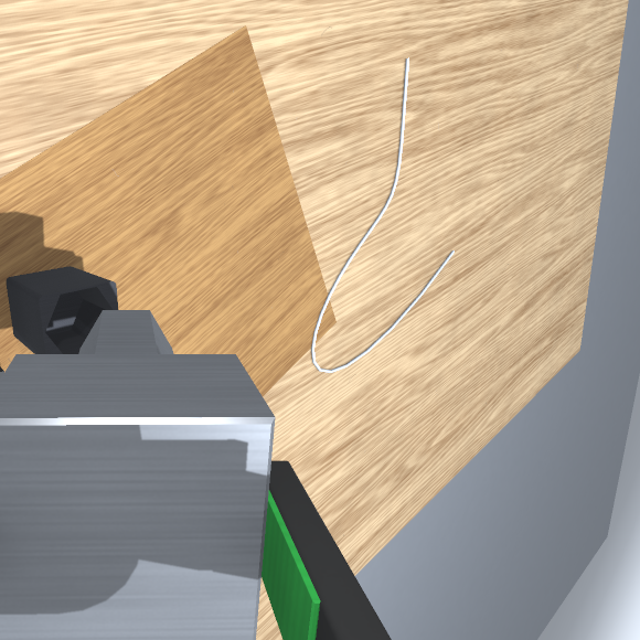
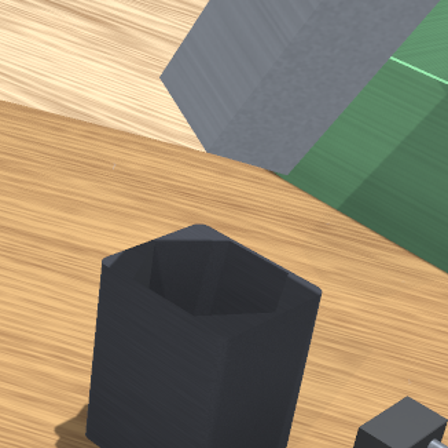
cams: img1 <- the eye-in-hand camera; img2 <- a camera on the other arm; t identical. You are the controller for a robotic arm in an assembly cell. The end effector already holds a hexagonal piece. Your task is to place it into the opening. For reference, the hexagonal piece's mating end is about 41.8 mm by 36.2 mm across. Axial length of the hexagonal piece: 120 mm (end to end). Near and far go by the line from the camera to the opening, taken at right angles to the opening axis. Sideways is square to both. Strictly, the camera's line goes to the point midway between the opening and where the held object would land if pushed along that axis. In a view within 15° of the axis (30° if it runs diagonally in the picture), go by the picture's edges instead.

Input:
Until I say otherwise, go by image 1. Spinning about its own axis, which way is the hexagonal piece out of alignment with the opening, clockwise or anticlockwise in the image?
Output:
It's out clockwise.

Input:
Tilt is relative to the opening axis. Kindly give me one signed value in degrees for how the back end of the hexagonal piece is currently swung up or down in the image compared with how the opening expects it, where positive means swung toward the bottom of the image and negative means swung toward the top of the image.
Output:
+17.3°

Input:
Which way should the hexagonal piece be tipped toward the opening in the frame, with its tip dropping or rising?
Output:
dropping

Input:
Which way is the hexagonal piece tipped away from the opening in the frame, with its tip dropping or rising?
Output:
rising

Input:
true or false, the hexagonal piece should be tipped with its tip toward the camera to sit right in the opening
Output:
true

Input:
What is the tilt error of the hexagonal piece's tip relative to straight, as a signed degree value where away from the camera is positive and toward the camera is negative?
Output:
+25.4°

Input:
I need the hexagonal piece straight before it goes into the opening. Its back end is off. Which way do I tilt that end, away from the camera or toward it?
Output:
Away from the camera.
